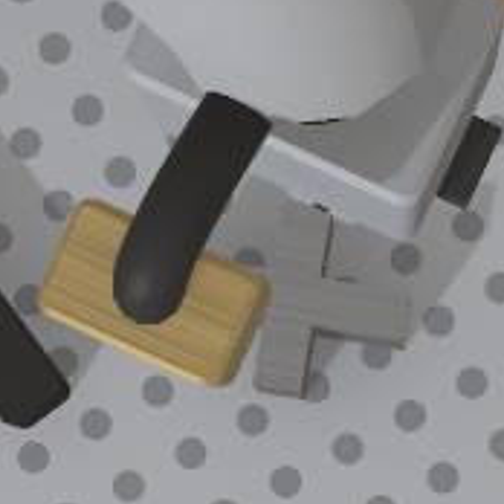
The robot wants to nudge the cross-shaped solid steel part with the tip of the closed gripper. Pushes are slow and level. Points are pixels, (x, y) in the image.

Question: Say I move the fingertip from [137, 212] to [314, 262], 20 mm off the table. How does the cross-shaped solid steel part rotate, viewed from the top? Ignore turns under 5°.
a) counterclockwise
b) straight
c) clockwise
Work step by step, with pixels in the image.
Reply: In the image, it goes mostly right.
The center of mass is at [294, 303].
The push's line passes above the center of mass.
Pushing right, above the center of mass, turns it clockwise.
Answer: c
